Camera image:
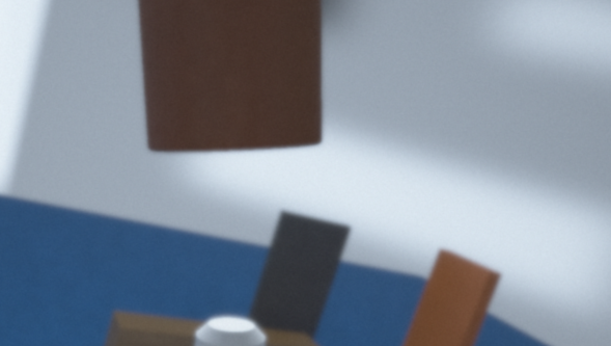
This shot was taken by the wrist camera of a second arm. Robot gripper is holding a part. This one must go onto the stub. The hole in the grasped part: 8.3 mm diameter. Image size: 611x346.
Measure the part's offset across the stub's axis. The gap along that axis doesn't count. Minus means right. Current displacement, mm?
1 mm

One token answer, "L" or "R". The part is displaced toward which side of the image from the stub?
L

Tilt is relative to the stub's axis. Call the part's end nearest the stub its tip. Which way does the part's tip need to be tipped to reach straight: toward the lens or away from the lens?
Toward the lens, by 3.9°.

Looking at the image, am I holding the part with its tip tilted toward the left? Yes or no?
No

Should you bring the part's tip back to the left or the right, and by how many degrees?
The left, 5.6°

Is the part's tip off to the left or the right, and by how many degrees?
The right, 5.6°

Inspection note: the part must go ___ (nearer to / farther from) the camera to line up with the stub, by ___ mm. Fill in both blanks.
Nearer to, 4 mm
